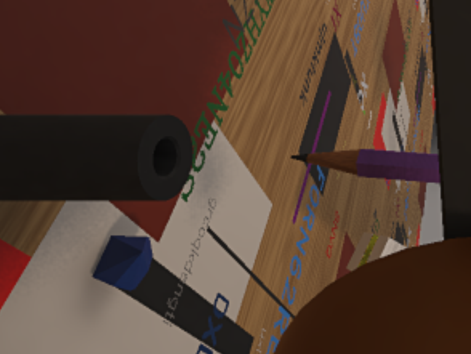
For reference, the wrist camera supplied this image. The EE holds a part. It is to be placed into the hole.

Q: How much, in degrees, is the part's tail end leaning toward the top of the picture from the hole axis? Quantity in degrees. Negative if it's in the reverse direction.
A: -4
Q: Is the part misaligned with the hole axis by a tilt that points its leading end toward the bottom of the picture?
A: No
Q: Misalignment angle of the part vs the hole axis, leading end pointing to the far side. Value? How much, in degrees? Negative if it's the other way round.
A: 5
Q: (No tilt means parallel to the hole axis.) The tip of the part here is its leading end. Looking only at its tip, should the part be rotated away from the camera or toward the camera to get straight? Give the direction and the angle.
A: Toward the camera, 5°
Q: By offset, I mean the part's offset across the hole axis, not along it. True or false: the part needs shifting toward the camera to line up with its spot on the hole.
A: True
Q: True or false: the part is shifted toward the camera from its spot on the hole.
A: False
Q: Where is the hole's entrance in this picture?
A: [167, 157]
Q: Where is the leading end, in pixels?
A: [291, 156]
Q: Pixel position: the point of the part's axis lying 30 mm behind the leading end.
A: [401, 165]
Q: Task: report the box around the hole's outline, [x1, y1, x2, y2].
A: [154, 138, 179, 176]
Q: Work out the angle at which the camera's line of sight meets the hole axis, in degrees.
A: 57°
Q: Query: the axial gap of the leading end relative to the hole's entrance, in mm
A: 28 mm
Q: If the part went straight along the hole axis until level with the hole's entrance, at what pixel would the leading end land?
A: [185, 156]
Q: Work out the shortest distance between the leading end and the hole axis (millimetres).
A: 8 mm
